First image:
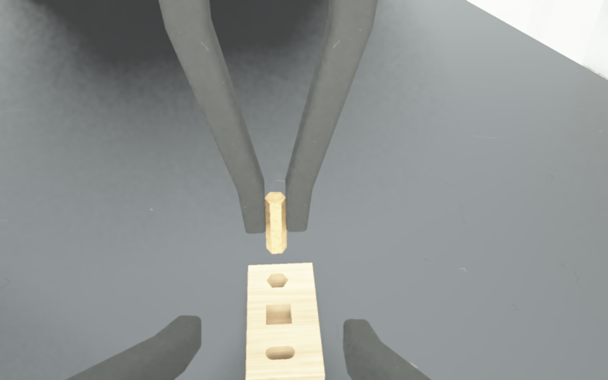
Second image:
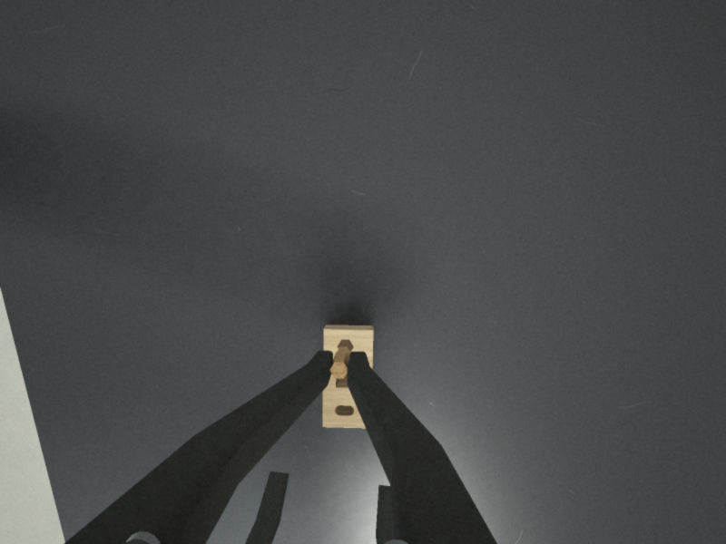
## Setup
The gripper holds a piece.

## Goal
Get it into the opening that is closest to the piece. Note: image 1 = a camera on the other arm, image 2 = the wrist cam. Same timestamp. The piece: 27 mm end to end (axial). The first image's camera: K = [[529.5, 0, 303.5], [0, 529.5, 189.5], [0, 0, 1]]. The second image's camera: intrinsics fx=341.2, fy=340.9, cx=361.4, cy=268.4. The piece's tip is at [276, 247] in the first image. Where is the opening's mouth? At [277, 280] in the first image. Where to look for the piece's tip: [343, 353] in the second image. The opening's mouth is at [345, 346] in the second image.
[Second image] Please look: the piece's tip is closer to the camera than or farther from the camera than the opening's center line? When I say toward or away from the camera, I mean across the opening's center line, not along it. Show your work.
The second image: tip at [343, 353], opening at [345, 346]
The first image: tip at [276, 247], opening at [277, 280]
Let g be the gap along the axis, d the offset away from the second image's camera, and s the offset to the right in the second image
s ≈ -0.2 mm
In the second image it looks 3.8 mm out along the axis: 0.27 g + 0.96 d = 3.8
In the first image it looks 14.0 mm out along the axis: 0.69 g - 0.71 d - 0.16 s = 14.0
Solving: g = 18.9 mm, d = -1.3 mm
So: Closer
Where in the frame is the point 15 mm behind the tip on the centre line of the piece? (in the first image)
[275, 220]
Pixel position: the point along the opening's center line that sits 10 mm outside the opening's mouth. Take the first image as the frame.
[276, 264]
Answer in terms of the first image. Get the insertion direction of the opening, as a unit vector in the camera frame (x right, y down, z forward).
[-0.01, 0.80, 0.60]
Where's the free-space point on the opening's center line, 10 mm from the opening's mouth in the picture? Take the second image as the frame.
[344, 351]
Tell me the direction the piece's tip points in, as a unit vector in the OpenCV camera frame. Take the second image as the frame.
[0.02, -0.04, 1.00]
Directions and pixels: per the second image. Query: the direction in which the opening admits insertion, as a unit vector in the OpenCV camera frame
[0.02, -0.04, 1.00]
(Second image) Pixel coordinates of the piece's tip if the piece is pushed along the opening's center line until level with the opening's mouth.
[345, 344]
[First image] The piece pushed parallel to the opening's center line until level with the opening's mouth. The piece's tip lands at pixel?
[277, 278]
